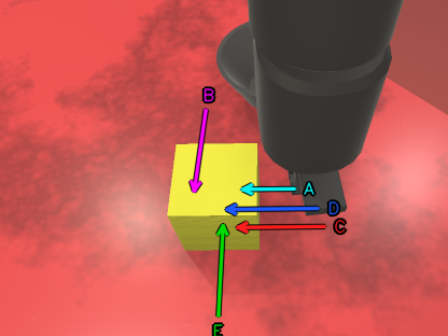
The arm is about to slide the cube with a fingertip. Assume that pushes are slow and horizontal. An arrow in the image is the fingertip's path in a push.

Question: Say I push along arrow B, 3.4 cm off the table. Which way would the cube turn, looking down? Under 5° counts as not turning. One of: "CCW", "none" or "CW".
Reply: CCW
